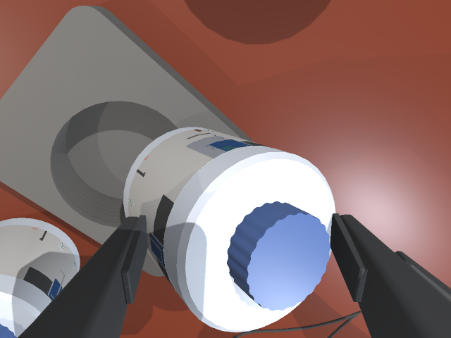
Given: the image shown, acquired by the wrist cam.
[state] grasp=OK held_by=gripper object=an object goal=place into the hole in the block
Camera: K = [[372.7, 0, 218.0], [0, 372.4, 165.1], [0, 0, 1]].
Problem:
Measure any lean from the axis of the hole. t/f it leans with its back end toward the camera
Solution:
true

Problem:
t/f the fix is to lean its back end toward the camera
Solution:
false

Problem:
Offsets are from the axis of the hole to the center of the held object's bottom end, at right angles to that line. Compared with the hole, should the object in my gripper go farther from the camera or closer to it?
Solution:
It should go closer to the camera.

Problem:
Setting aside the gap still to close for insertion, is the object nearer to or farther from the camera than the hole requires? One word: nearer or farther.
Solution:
farther

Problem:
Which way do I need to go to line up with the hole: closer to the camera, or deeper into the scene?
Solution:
Closer to the camera.

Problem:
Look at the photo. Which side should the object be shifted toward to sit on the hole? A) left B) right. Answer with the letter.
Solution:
A

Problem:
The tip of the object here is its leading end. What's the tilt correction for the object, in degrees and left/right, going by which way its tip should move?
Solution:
19° right

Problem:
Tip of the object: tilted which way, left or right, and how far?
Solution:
19° to the left

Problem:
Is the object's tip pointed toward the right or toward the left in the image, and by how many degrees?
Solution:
Toward the left, 19°
